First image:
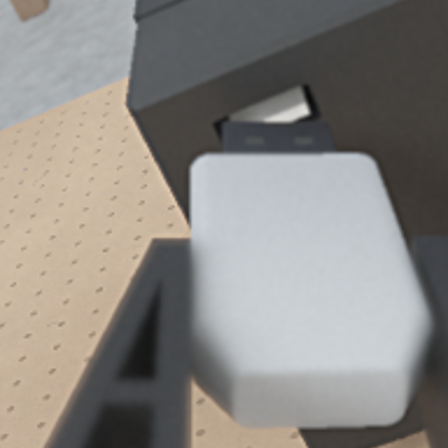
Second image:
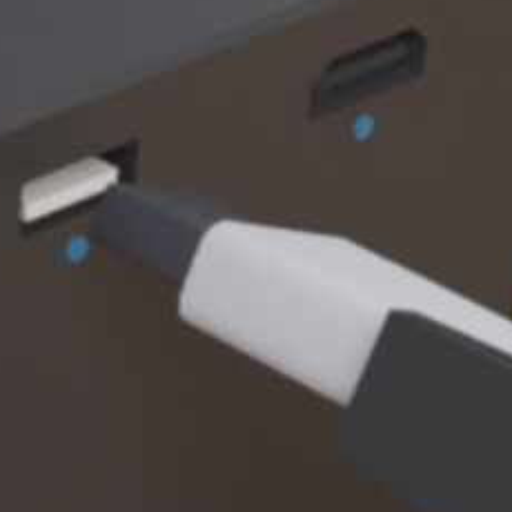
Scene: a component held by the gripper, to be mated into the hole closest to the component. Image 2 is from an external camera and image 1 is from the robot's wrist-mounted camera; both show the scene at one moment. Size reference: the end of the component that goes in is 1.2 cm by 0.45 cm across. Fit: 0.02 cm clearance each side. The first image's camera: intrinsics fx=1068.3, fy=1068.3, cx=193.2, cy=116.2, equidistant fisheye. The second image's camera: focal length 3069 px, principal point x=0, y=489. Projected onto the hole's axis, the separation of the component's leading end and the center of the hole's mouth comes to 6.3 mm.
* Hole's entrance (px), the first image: x=267, y=120
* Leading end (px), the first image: x=274, y=139
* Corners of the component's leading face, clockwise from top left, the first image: x=221, y=120, x=328, y=120, x=326, y=156, x=221, y=157
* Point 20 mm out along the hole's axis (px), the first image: x=279, y=202
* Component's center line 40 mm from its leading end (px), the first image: x=310, y=343
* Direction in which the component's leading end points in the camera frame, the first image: [0.00, -0.39, 0.92]
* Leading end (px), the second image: x=143, y=215
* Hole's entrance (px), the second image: x=79, y=188
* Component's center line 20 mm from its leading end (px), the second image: x=344, y=318
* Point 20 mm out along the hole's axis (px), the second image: x=270, y=296
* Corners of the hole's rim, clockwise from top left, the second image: x=23, y=184, x=139, y=137, x=134, y=193, x=19, y=240
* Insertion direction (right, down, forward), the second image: [-0.68, -0.45, 0.58]
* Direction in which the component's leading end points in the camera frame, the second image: [-0.69, -0.42, 0.58]
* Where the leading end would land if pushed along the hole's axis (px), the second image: x=85, y=182
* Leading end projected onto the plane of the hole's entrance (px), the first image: x=270, y=116

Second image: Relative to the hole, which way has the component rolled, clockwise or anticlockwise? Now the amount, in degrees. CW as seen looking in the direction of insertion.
Clockwise, 24°

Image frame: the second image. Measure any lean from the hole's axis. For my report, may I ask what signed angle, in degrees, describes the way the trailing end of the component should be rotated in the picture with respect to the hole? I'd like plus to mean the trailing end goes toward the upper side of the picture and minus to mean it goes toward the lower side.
-2°

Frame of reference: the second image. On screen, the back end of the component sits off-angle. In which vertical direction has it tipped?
Up

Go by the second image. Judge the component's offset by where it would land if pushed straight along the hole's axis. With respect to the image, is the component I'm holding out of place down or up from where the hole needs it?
up
